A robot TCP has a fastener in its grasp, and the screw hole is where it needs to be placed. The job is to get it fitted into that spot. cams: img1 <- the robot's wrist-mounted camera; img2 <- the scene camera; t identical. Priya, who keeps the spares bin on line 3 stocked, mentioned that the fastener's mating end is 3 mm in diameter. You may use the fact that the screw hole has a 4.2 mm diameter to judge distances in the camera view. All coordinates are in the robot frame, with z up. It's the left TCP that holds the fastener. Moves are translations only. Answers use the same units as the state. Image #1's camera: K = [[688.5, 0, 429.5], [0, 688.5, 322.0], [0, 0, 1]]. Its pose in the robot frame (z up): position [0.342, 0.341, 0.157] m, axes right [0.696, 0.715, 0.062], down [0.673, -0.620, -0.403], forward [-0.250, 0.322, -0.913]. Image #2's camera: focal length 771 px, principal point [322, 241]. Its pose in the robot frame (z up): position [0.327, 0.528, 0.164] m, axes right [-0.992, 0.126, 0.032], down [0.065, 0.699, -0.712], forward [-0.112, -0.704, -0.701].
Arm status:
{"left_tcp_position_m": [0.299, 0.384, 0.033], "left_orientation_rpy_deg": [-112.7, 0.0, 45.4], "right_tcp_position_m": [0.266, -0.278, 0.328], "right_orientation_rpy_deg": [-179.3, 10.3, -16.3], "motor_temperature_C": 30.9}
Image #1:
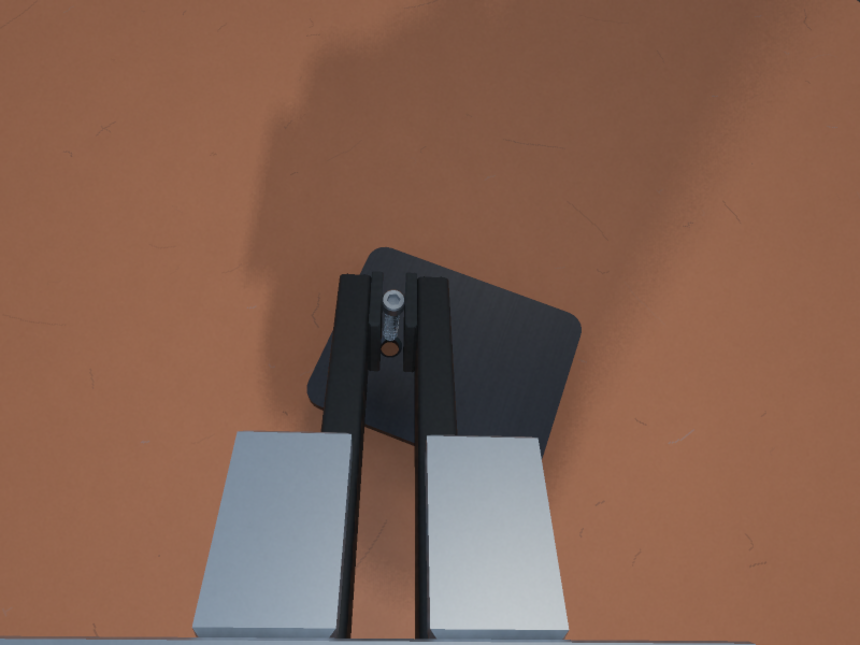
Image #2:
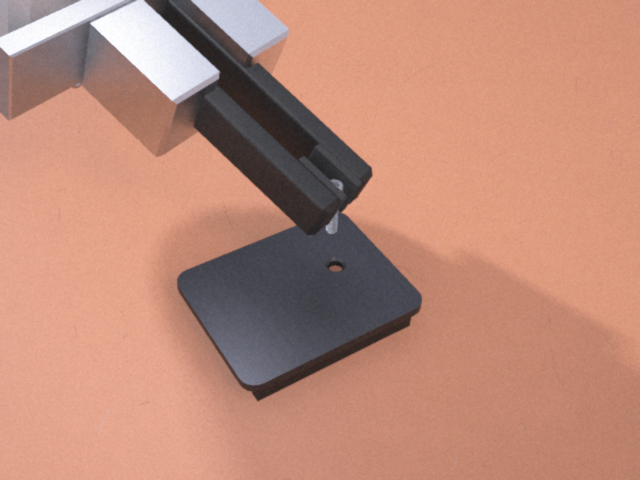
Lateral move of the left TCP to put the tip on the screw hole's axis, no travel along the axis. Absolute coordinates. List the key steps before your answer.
Now at [0.299, 0.384, 0.033]
Move by [-0.001, 0.001, 0.000]
x: 0.299 - 0.001 = 0.298
y: 0.384 + 0.001 = 0.385
z: 0.033 + 0.000 = 0.033
Final answer: [0.298, 0.385, 0.033]
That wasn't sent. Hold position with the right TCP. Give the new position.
[0.266, -0.278, 0.328]
